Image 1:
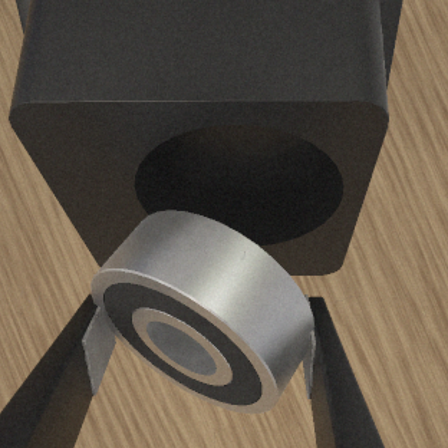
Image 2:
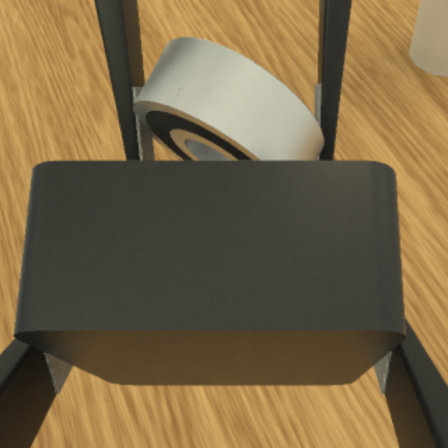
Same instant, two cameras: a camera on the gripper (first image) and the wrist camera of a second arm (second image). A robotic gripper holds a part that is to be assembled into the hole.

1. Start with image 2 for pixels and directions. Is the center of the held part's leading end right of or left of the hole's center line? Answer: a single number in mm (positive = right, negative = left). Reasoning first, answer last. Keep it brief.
Leading end at (214, 160), hole at (194, 227)
Gap along the axis ≈ 19.6 mm
Pushed straight in, it lands at (212, 237)
Its miss has a component of 17.8 px right
Scale that way ≈ 4.51 px/mm
Offset = 17.8 / 4.51 = 3.9 mm
Answer: 3.9
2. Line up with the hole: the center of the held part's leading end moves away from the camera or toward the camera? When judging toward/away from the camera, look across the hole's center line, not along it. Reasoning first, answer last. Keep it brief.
Image 2: leading end at (214, 160), hole at (194, 227)
Image 1: leading end at (221, 292), hole at (239, 197)
Let g be the gap along the axis, d the offset away from image 2's camera, and s the offset to the right in image 2
s ≈ 3.9 mm
In image 2 it looks 16.0 mm out along the axis: 0.91 g - 0.41 d + 0.01 s = 16.0
In image 1 it looks 19.1 mm out along the axis: 0.83 g + 0.54 d + 0.1 s = 19.1
Solving: g = 19.6 mm, d = 4.5 mm
Answer: toward
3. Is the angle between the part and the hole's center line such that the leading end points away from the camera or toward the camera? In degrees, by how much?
away, 16 degrees
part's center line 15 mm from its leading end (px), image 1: (181, 347)
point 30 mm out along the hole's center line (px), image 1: (235, 332)
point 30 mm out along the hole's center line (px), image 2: (198, 107)
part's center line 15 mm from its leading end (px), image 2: (244, 104)
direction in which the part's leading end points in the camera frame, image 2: [-0.48, 0.88, -0.02]
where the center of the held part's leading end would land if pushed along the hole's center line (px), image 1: (224, 210)
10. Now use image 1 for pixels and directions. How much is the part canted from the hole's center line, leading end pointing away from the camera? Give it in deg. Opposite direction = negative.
10
